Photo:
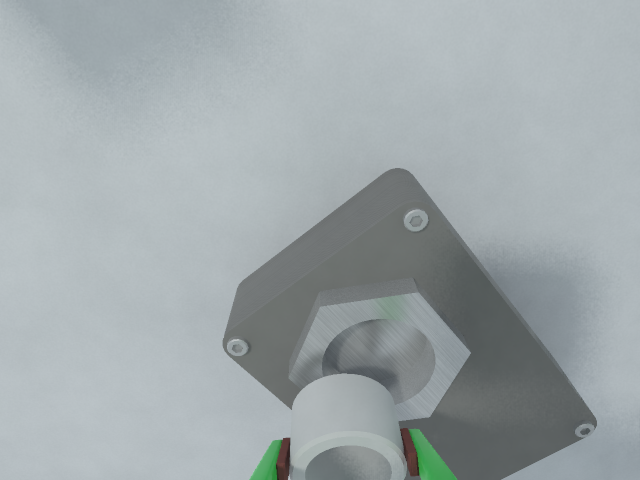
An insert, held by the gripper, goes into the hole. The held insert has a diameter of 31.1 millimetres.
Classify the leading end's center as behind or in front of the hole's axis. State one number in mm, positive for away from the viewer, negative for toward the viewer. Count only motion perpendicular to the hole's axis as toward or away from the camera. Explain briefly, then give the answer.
Leading end at [343, 412], hole at [378, 365]
Gap along the axis ≈ 5.2 mm
Pushed straight in, it lands at [342, 399]
Its miss has a component of 29.7 px away from the viewer
Scale that way ≈ 2.51 px/mm
Offset = 29.7 / 2.51 = 11.8 mm
Answer: 11.8
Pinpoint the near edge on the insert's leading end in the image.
[337, 374]
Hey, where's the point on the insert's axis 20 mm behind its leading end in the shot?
[348, 472]
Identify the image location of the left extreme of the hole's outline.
[322, 371]
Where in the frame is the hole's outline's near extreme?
[373, 319]
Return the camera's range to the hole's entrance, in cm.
14.6 cm
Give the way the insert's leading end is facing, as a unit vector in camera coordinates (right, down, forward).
[-0.02, -0.47, 0.88]
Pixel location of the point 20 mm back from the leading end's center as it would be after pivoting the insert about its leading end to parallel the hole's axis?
[347, 471]
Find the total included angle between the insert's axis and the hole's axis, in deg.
2°
